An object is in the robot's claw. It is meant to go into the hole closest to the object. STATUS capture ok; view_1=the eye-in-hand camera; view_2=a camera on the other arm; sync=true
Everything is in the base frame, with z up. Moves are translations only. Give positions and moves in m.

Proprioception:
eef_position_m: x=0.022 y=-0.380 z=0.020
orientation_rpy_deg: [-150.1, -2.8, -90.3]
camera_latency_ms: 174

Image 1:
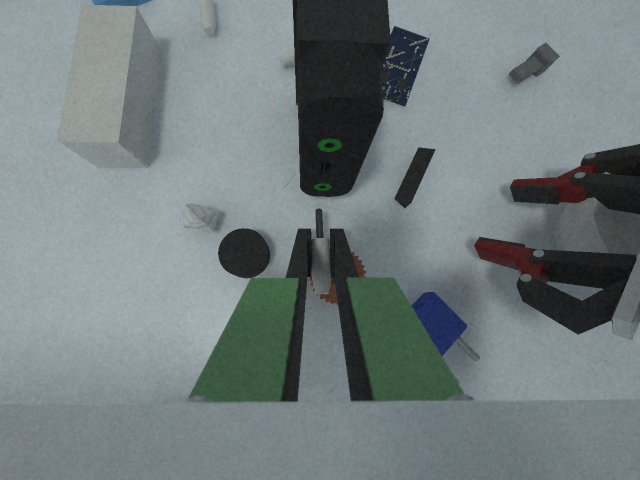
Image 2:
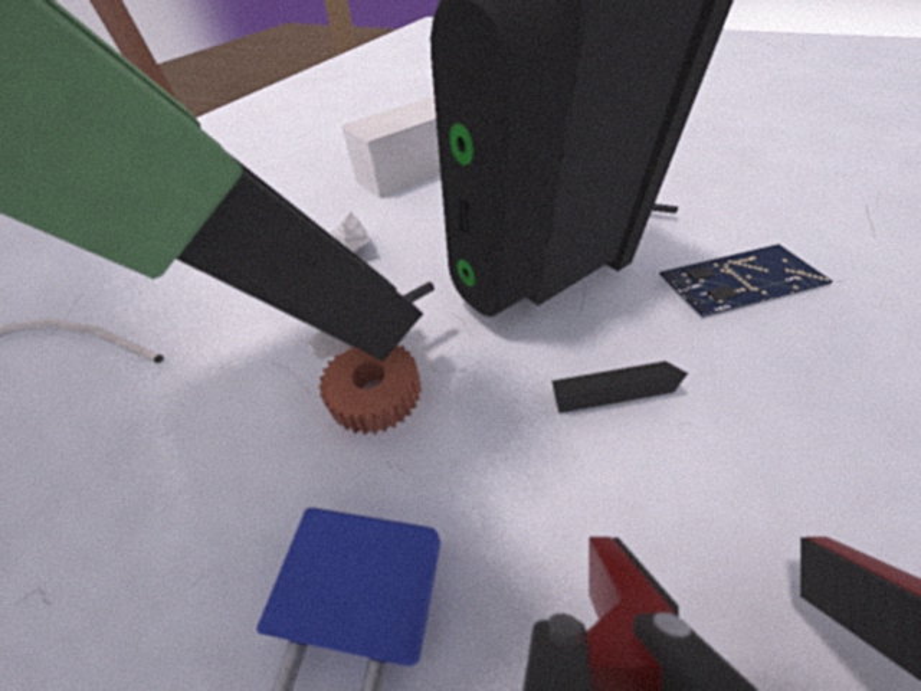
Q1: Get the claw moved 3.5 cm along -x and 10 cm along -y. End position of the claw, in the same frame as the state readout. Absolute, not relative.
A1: x=-0.013 y=-0.480 z=0.020
